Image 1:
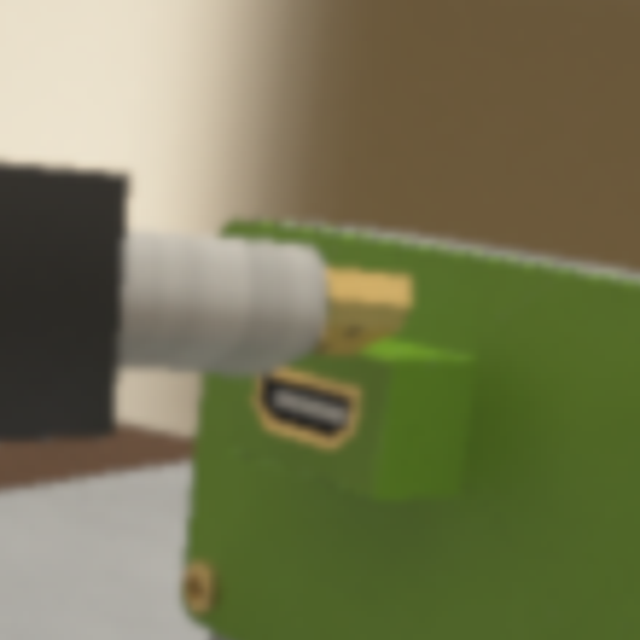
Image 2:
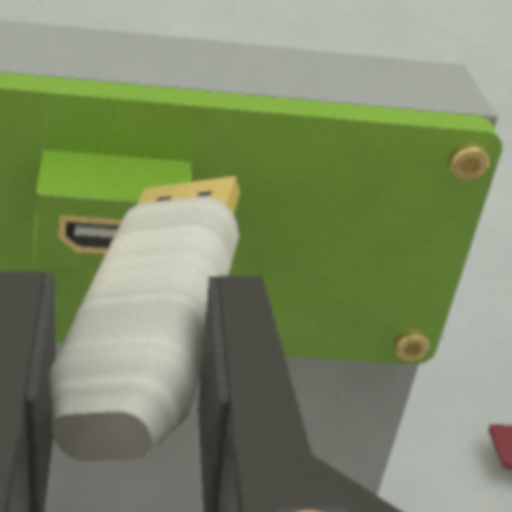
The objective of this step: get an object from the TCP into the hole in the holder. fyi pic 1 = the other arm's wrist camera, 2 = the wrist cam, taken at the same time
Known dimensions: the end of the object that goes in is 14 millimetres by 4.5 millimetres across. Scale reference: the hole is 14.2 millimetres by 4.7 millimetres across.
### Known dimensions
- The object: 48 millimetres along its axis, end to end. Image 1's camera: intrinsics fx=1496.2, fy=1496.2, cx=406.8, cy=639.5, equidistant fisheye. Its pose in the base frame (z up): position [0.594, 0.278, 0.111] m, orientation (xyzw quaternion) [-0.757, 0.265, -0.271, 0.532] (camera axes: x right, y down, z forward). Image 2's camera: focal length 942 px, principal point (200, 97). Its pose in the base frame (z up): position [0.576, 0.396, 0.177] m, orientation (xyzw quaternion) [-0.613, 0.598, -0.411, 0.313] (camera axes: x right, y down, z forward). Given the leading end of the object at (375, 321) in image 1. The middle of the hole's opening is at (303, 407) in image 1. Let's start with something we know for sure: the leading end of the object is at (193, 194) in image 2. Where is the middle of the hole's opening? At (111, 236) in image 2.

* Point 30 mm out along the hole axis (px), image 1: (49, 412)
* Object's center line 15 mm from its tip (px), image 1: (229, 308)
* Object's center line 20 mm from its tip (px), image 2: (163, 275)
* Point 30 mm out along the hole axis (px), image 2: (104, 381)
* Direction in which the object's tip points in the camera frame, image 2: [0.19, -0.43, 0.88]
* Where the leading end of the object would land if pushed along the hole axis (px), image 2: (193, 185)
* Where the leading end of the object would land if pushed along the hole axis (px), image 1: (392, 321)

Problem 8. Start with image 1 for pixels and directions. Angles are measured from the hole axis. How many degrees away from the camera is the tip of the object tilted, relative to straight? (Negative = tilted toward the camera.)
-14°

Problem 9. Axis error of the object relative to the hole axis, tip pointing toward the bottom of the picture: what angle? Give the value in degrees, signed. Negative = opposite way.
3

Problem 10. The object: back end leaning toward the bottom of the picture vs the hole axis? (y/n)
No

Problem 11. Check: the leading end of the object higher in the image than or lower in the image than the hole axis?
Higher

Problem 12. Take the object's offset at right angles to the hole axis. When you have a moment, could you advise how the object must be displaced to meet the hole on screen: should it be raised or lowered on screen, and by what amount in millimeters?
Lowered, 8.6 mm

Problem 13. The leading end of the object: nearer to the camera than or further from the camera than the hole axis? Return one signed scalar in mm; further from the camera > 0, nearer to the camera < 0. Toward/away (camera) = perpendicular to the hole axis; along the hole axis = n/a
-12.8

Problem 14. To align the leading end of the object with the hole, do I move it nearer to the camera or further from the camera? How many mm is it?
12.8 mm further

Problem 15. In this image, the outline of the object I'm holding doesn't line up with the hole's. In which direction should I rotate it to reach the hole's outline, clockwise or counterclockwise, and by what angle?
Clockwise, 22°.

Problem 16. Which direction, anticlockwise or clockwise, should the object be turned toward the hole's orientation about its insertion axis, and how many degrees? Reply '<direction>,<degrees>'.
clockwise,22

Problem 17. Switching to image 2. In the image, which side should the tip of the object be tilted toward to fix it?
Left

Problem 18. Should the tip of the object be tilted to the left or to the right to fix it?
The tip should be tilted to the left.
